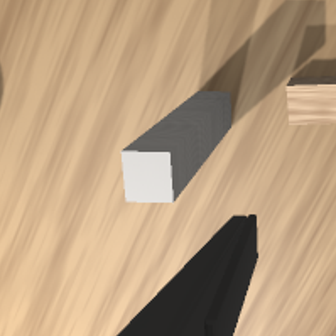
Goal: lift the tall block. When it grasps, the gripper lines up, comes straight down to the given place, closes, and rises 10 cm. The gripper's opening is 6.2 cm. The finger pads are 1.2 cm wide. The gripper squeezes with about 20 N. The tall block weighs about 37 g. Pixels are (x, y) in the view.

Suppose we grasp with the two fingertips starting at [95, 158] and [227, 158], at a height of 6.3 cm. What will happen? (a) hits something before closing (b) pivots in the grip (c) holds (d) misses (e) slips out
c
